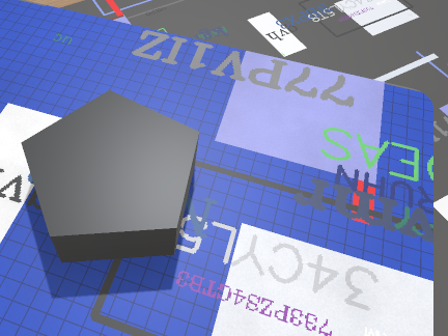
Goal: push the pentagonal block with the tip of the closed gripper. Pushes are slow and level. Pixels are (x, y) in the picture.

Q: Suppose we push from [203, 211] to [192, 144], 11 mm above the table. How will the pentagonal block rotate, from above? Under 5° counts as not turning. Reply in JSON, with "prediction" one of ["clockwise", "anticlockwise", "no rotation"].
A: {"prediction": "anticlockwise"}
